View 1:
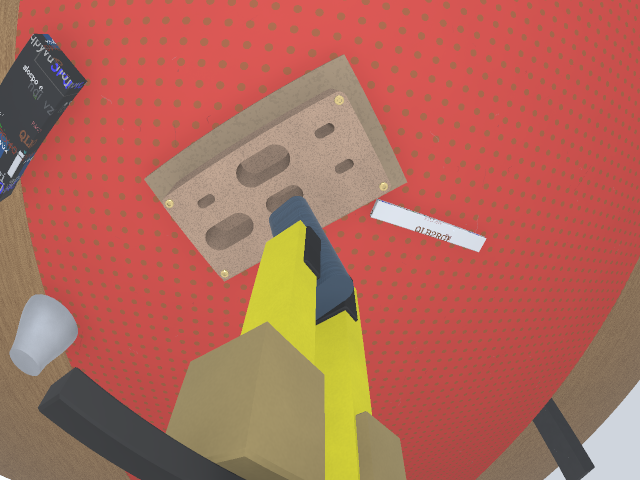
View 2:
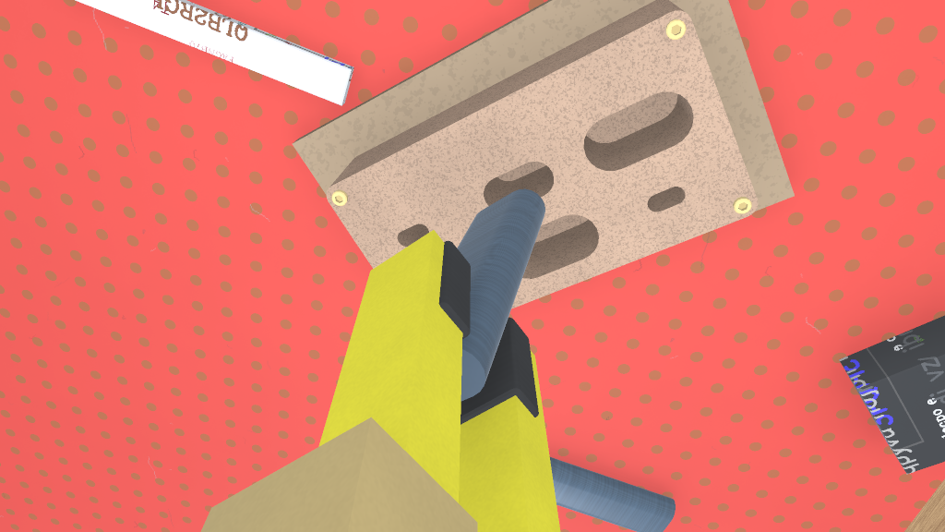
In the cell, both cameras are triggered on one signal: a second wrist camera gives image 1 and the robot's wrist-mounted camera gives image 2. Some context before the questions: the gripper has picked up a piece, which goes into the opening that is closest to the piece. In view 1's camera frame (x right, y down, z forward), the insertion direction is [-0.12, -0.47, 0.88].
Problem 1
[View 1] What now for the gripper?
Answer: Tilt the piece's tail end 7 degrees left, pivoting on its tip. Twist it 8 degrees clockwise, as seen from its tail end. Shift the piece 1.9 mm left and 0.9 mm farther from the camera. Then slide it straight in.

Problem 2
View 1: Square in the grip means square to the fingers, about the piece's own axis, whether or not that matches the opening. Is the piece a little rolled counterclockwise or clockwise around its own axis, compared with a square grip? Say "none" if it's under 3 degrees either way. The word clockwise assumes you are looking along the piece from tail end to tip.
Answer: none
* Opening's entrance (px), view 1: (284, 199)
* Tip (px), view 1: (288, 213)
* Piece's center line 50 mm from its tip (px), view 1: (304, 252)
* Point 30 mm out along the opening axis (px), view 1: (285, 217)
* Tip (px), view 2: (508, 217)
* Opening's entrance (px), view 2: (518, 187)
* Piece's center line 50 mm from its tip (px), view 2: (473, 292)
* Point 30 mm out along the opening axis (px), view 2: (513, 220)
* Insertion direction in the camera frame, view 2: [0.12, -0.48, 0.87]
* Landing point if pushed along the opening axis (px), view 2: (513, 189)
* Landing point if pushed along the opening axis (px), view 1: (287, 198)
